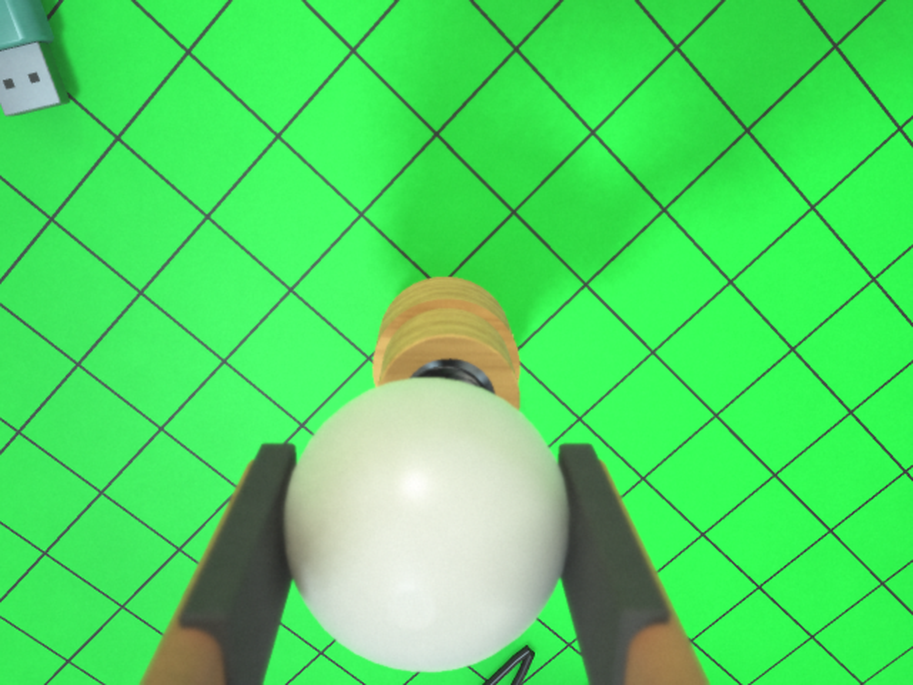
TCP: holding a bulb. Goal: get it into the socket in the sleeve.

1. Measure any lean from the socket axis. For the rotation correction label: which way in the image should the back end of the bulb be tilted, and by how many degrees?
Right, 5°

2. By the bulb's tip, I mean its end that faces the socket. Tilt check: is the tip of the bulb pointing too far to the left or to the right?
right

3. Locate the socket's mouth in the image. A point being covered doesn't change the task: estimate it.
(448, 403)

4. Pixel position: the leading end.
(447, 405)

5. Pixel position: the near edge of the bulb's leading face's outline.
(444, 367)

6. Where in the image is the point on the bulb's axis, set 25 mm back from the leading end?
(436, 468)

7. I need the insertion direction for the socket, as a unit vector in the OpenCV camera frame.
[-0.03, -0.32, 0.95]

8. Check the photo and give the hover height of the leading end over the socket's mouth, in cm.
0.08

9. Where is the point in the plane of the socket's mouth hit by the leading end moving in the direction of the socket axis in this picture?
(447, 403)
